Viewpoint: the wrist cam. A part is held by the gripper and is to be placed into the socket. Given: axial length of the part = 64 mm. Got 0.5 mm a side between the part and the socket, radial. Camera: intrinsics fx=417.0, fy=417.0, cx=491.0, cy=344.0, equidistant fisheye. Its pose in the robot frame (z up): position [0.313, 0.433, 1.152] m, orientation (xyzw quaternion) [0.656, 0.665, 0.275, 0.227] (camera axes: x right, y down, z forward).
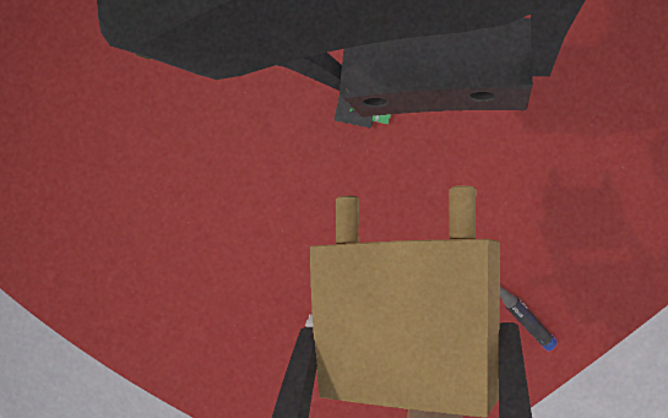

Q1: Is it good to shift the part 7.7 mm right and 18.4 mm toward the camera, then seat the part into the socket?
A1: Not yet. That move goes the wrong way. Roll the part 13° clockwise, as seen from its rear end. Shift the part 7.7 mm right and 18.4 mm away from the camera. Then push it straight in.
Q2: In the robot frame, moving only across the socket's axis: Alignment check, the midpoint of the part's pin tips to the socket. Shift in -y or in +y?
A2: +y
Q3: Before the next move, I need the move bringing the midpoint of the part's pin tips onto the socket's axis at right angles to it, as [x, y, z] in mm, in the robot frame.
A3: [9.5, 5.5, -16.7]
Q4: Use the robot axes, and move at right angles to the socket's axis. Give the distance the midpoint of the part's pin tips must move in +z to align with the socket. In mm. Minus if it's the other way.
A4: -16.7
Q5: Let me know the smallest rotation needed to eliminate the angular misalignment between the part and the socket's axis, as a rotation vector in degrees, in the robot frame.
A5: [0, 0, 0]
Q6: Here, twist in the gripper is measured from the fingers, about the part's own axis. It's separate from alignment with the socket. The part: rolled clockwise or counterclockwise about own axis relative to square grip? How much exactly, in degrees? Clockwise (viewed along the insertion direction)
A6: 13° counterclockwise
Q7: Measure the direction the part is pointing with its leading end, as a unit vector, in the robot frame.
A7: [-0.87, 0.00, -0.50]
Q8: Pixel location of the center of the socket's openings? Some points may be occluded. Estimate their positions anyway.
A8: (427, 98)
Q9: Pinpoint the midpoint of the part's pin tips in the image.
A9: (401, 191)
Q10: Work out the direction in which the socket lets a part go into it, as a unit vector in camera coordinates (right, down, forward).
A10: [0.00, -0.98, -0.21]
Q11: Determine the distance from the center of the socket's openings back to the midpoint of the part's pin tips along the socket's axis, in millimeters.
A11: 37.1
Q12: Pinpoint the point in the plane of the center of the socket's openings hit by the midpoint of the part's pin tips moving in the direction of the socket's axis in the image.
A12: (404, 77)
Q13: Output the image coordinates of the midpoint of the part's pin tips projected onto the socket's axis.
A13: (425, 199)
